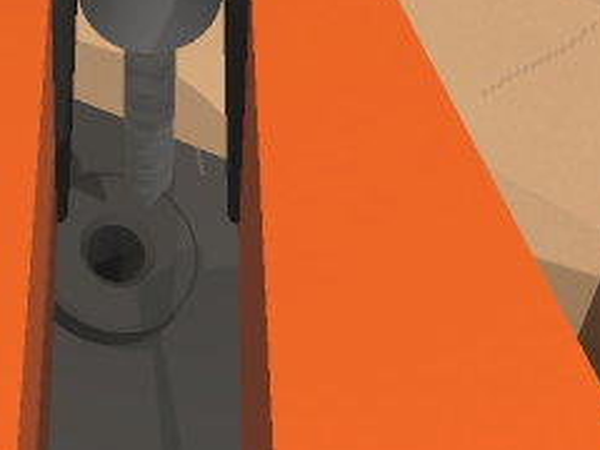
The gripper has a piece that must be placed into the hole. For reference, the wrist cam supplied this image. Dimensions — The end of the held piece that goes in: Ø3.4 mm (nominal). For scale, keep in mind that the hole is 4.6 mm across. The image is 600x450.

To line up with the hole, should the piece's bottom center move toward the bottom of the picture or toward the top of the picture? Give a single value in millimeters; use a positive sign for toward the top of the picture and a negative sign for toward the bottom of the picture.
-0.6
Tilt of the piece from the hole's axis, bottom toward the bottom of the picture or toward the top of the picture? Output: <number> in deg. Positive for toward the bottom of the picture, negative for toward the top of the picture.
1
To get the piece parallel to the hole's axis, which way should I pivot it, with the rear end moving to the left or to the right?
right
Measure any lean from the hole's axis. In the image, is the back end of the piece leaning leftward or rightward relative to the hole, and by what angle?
Leftward, 16°
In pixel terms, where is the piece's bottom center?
(148, 203)
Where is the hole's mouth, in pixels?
(118, 249)
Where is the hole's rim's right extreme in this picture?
(148, 253)
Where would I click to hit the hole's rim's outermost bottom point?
(117, 278)
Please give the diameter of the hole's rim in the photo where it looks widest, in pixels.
62 px
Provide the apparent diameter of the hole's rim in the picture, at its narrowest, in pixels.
55 px
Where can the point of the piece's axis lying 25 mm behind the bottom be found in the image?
(150, 35)
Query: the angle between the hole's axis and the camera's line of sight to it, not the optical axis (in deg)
27°
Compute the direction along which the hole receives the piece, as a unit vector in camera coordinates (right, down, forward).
[-0.31, 0.46, 0.83]
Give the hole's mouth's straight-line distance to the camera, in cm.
18.9 cm
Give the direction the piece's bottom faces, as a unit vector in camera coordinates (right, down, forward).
[-0.03, 0.50, 0.86]
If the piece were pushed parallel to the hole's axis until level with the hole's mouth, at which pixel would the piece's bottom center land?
(120, 241)
